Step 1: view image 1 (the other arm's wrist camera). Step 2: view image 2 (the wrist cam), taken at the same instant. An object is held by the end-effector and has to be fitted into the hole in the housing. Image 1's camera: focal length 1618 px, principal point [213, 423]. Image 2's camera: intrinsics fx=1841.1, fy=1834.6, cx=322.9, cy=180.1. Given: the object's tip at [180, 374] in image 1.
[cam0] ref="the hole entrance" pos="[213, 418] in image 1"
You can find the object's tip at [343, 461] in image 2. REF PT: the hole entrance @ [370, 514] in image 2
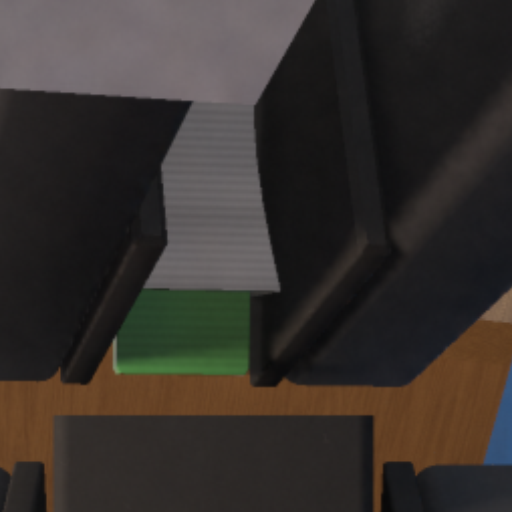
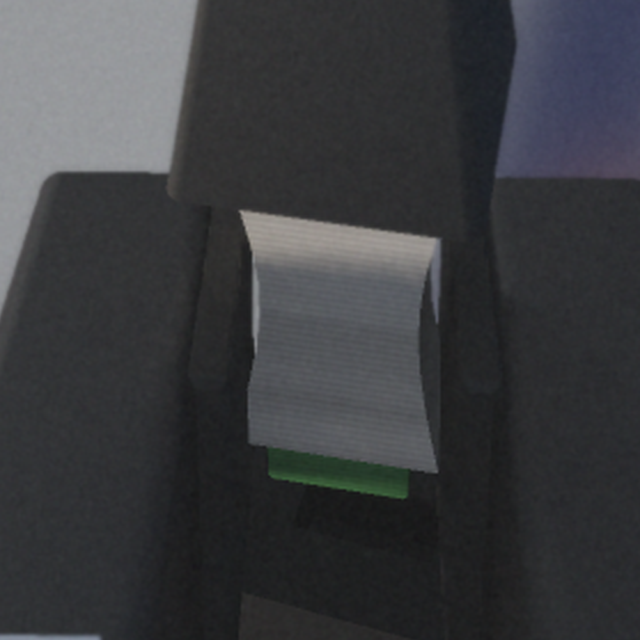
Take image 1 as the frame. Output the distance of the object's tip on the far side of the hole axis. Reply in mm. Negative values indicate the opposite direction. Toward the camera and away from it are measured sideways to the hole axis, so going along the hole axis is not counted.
+1.6

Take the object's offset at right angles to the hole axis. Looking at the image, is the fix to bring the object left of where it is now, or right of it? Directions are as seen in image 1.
The fix is to bring it right.

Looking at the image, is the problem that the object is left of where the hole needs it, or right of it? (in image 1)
It's left of it.

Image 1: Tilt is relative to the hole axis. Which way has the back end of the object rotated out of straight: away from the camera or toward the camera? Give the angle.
Toward the camera, 2°

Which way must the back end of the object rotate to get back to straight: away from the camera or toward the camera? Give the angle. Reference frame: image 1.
Away from the camera, 2°

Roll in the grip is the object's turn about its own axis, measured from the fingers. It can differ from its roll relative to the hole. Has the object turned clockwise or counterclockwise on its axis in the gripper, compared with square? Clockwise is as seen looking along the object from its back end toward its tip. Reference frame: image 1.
clockwise

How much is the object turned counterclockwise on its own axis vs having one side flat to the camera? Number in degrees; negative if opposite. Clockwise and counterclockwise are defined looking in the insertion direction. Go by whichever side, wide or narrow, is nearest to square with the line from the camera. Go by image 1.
+6

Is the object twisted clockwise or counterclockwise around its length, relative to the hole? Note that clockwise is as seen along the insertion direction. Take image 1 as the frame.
counterclockwise
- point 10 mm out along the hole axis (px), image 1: [213, 281]
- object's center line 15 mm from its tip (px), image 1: [182, 171]
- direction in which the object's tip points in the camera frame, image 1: [-0.01, 1.00, 0.01]
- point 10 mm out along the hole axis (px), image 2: [373, 430]
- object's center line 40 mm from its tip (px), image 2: [349, 48]
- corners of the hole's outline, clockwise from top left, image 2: [313, 467], [449, 503], [430, 563], [291, 525]
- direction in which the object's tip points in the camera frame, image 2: [0.00, 0.66, 0.75]
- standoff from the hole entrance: 3.3 mm
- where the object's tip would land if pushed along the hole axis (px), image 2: [343, 487]
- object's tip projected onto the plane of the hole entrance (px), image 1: [180, 419]

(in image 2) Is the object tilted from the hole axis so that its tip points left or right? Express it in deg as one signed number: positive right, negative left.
0

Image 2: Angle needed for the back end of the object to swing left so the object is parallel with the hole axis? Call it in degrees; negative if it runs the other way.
0

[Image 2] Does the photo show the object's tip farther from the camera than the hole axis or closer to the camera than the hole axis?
farther

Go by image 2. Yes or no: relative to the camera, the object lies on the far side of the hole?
Yes
